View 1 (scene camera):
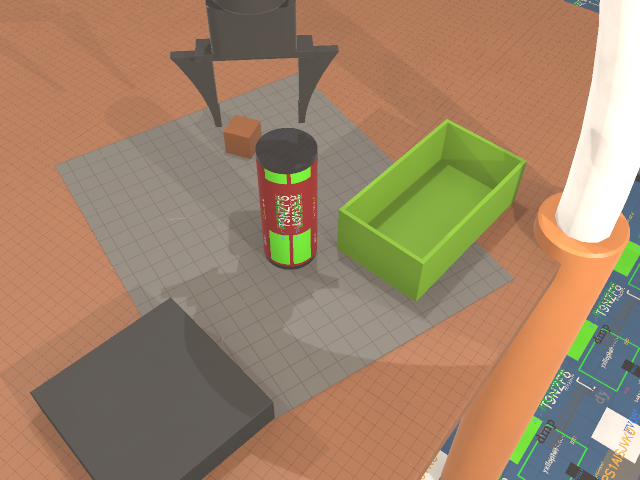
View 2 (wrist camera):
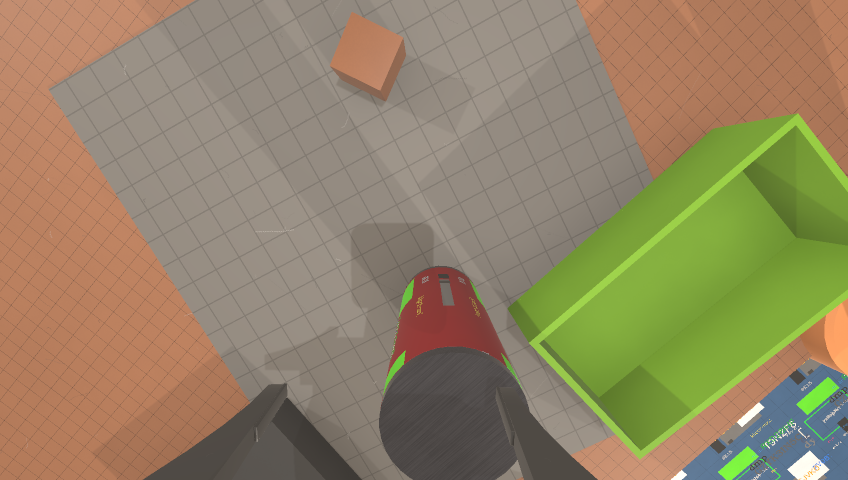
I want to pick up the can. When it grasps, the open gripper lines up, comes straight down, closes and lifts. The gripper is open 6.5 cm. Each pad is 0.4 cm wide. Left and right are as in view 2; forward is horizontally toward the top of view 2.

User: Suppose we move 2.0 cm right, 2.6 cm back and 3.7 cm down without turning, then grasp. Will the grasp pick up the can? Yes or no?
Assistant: Yes

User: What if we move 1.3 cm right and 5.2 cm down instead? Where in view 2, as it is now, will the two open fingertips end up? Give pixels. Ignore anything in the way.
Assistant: (357, 326) and (503, 328)

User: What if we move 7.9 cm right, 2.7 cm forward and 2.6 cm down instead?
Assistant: (524, 284) and (701, 286)

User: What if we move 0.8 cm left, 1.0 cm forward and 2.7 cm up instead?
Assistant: (208, 411) and (481, 415)

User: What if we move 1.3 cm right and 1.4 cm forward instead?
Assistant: (327, 348) and (540, 351)

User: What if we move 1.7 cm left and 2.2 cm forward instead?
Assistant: (226, 322) and (440, 325)

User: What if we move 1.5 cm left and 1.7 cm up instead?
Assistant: (209, 424) and (452, 427)

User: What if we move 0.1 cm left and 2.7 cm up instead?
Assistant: (242, 450) and (511, 454)

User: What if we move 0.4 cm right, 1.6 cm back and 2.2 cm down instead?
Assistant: (321, 398) and (495, 400)
